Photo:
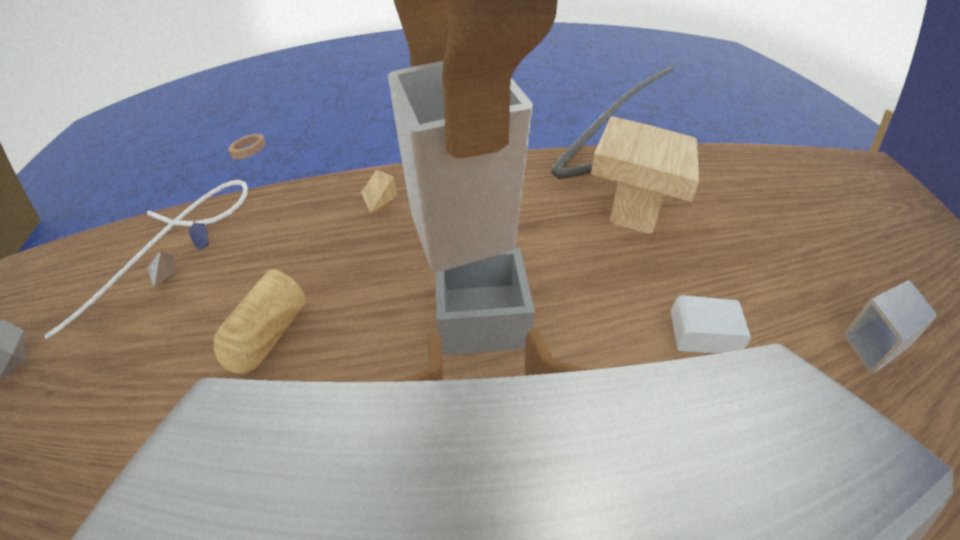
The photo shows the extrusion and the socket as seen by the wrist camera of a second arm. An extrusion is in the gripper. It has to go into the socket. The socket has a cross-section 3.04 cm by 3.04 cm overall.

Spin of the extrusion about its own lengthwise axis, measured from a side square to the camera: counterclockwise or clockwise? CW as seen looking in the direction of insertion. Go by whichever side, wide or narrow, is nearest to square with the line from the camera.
Counterclockwise
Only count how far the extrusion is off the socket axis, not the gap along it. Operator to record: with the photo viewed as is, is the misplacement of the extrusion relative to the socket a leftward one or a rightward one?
Leftward
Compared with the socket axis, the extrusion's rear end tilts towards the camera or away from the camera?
Towards
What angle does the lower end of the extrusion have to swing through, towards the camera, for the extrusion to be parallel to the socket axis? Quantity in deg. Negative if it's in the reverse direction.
+13
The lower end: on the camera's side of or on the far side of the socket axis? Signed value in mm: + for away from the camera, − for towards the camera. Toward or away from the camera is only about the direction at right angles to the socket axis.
-3
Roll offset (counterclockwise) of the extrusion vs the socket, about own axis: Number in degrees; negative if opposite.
+15
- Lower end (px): (461, 228)
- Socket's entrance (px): (481, 280)
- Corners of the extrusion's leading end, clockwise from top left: (409, 209), (486, 189), (517, 248), (432, 274)
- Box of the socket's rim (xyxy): [443, 253, 524, 312]
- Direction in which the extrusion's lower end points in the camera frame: [-0.01, 0.55, 0.84]
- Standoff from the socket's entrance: 30 mm
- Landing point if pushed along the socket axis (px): (464, 286)
